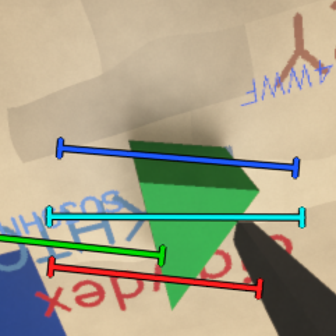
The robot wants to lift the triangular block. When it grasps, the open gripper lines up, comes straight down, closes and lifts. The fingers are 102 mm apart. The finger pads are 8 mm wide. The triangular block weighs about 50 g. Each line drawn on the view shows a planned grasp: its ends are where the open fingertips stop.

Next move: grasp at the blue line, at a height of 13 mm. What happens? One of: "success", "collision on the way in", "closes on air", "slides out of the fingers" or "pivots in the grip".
success
